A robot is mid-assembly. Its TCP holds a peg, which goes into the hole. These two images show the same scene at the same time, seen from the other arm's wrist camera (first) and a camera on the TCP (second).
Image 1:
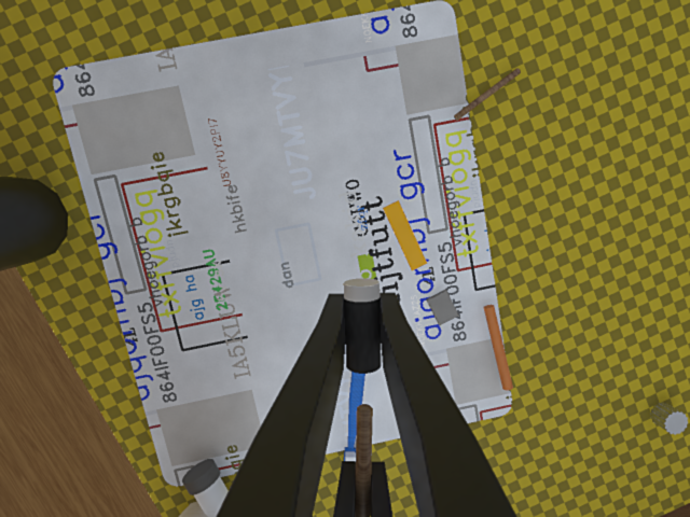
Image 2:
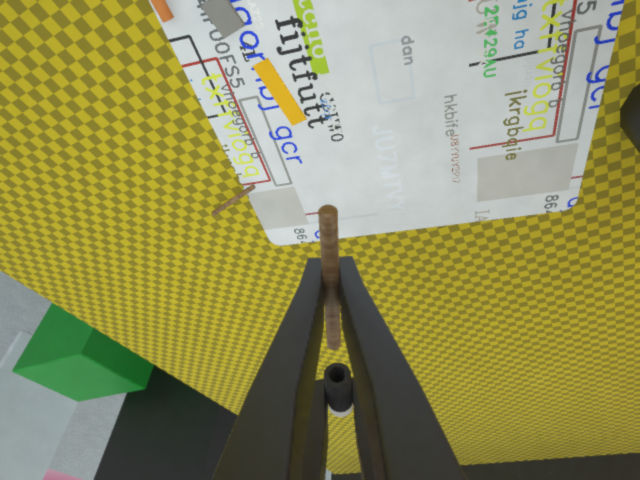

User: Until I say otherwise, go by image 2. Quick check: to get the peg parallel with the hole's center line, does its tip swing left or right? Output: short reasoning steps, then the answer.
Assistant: Tip at (334, 345)
50 mm back along its center line: (329, 252)
If it were straight, that would be at (322, 256)
The difference has a component of 7.5 px right
At about 3.29 px/mm, that's 7.5 / 3.29 = 2.3 mm
Its rear end leans asin(2.3 / 50) = 3° that way, so its tip points left
So: right

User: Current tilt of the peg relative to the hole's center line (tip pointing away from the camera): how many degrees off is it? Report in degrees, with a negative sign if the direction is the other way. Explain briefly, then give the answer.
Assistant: Tip at (334, 345)
50 mm back along its center line: (329, 252)
If it were straight, that would be at (322, 256)
The difference has a component of 3.0 px away from the camera
At about 2.39 px/mm, that's 3.0 / 2.39 = 1.3 mm
Its rear end leans asin(1.3 / 50) = 1° that way, so its tip points towards the camera
So: -1

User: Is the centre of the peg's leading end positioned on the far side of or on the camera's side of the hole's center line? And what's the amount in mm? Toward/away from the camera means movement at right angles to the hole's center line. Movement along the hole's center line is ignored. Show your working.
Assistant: Image 2: tip at (334, 345), hole at (337, 374)
Image 1: tip at (364, 407), hole at (363, 366)
Let g be the gap along the axis, d the offset away from image 2's camera, and s the offset to the right in image 2
s ≈ 0.2 mm
In image 2 it looks 10.9 mm out along the axis: 0.47 g + 0.88 d = 10.9
In image 1 it looks 13.2 mm out along the axis: 0.92 g - 0.4 d - 0.03 s = 13.2
Solving: g = 16.0 mm, d = 3.8 mm
So: far side, 3.8 mm
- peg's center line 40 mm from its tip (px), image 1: (362, 508)
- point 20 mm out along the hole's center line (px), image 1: (364, 423)
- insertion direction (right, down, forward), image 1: [-0.03, -0.98, -0.19]
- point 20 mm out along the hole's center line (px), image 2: (333, 348)
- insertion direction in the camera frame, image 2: [0.08, 0.70, 0.71]
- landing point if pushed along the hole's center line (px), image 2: (336, 365)
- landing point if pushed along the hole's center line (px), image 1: (363, 362)
